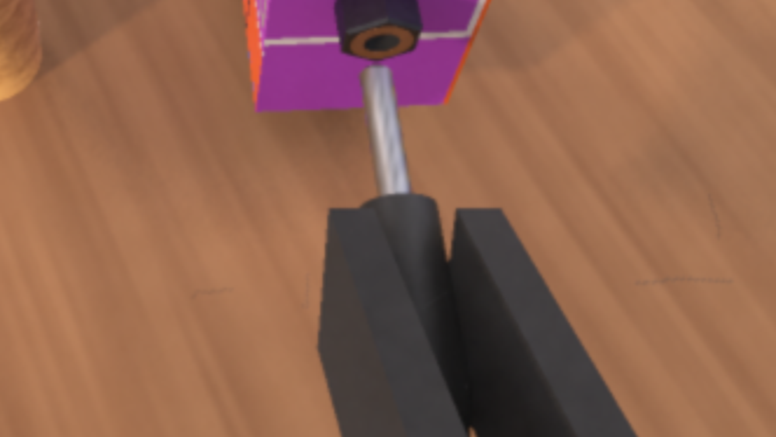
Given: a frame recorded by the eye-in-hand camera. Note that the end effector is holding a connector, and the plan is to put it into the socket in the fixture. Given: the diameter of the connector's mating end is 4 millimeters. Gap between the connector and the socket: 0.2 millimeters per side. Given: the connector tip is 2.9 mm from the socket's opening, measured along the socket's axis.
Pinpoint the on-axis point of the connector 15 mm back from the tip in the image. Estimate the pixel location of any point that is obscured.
(393, 184)

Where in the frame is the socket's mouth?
(381, 42)

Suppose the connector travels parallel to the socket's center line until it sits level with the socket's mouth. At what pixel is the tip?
(370, 49)

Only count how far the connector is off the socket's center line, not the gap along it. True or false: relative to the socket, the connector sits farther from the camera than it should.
True

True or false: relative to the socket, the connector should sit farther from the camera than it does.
False

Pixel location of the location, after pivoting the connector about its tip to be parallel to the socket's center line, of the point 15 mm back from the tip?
(395, 184)

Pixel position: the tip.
(374, 69)
